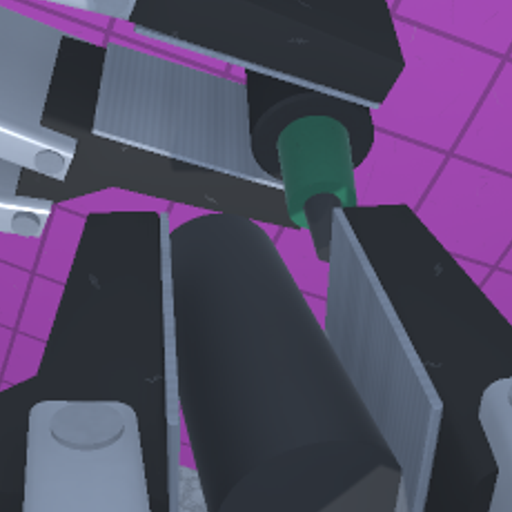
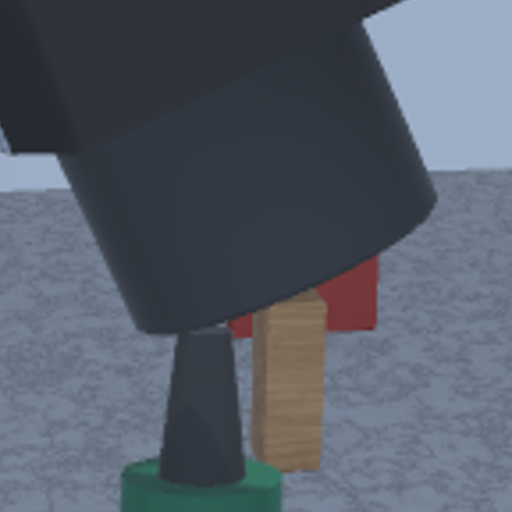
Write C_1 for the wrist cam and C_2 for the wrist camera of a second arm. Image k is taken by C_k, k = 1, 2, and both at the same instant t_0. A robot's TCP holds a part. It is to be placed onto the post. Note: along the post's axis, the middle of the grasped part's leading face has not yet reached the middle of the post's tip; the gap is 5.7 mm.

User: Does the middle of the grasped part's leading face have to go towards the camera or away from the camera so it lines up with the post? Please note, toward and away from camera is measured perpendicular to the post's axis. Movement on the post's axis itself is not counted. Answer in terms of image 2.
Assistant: Away

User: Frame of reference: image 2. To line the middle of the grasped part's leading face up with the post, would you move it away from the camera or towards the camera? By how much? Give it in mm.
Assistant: 14.9 mm away

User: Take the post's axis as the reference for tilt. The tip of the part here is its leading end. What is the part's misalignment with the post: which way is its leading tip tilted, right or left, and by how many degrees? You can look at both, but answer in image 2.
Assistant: Right, 24 degrees

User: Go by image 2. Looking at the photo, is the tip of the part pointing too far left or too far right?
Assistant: It's pointing too far right.
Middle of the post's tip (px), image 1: [329, 254]
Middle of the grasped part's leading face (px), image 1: [214, 270]
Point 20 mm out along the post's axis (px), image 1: [345, 381]
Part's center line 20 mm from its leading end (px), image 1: [248, 355]
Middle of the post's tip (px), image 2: [204, 329]
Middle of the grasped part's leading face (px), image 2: [287, 264]
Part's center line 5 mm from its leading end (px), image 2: [245, 169]
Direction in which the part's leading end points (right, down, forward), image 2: [0.43, 0.90, 0.12]
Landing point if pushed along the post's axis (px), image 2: [285, 381]
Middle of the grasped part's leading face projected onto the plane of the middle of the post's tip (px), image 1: [214, 237]

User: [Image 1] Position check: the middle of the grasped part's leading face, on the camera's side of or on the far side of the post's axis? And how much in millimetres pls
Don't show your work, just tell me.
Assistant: 5.4 mm to the camera's side

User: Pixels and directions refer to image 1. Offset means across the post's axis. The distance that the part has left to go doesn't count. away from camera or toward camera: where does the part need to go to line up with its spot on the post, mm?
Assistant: away from camera, 5.4 mm
